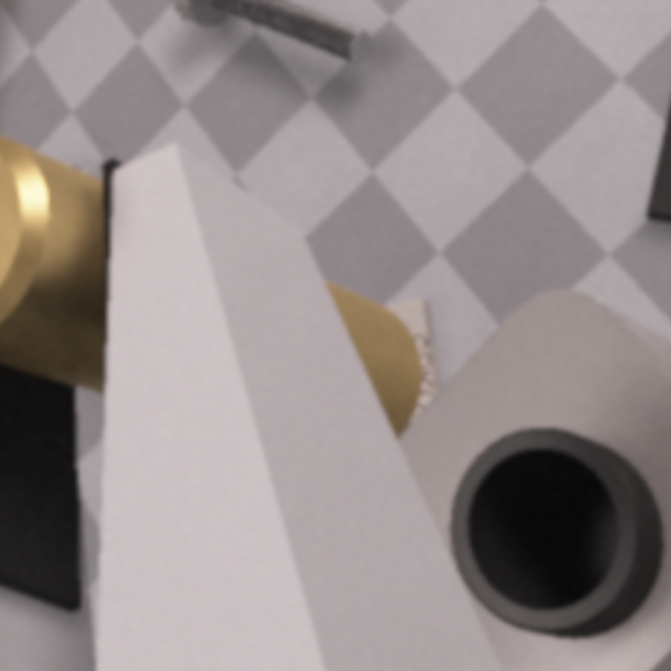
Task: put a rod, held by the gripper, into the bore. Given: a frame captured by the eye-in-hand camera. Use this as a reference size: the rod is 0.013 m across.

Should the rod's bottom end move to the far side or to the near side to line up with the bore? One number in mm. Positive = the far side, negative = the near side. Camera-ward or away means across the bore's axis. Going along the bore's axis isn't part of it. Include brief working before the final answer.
Tip at [353, 382], bore at [540, 527]
Gap along the axis ≈ 28.9 mm
Pushed straight in, it lands at [515, 443]
Its miss has a component of 46.9 px to the far side
Scale that way ≈ 10.74 px/mm
Offset = 46.9 / 10.74 = 4.4 mm
Answer: -4.4
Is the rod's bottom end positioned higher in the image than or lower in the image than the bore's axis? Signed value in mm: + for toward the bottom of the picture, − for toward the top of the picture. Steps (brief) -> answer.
Tip at [353, 382], bore at [540, 527]
Gap along the axis ≈ 28.9 mm
Pushed straight in, it lands at [515, 443]
Its miss has a component of 72.4 px toward the top of the picture
Scale that way ≈ 11.28 px/mm
Offset = 72.4 / 11.28 = 6.4 mm
Answer: -6.4
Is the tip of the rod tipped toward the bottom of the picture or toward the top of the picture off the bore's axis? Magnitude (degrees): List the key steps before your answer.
Tip at [353, 382]
30 mm back along its center line: [123, 296]
If it were straight, that would be at [123, 296]
The difference has a component of 0.0 px toward the bottom of the picture
At about 15.12 px/mm, that's 0.0 / 15.12 = 0.0 mm
Its back end leans asin(0.0 / 30) = 0° that way
Answer: 0°
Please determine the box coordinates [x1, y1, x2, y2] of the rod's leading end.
[294, 314, 416, 452]
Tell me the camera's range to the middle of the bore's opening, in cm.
15.9 cm
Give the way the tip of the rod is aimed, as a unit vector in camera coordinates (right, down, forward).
[0.65, 0.33, 0.68]
